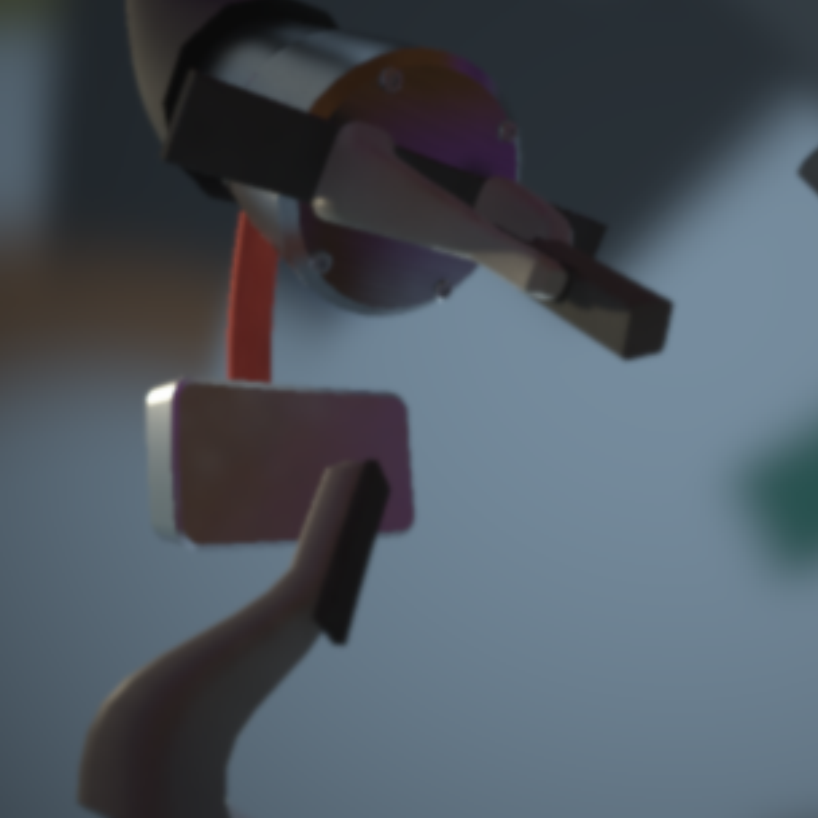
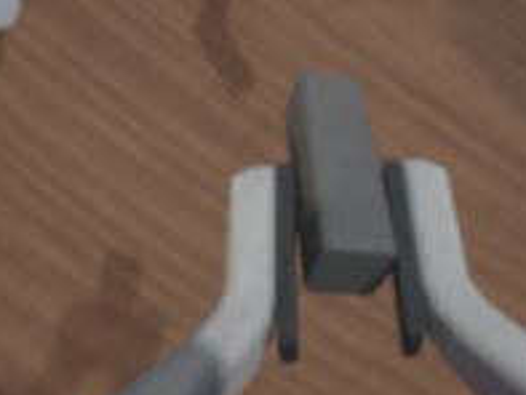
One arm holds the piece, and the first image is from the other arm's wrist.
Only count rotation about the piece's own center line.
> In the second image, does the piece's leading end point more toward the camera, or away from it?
away
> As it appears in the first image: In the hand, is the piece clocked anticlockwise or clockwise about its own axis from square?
anticlockwise
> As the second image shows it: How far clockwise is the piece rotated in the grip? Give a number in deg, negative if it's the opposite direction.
19
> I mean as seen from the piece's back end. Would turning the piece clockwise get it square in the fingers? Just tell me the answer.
no
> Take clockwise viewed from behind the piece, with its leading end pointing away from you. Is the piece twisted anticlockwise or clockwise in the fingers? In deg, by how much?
clockwise, 19 degrees
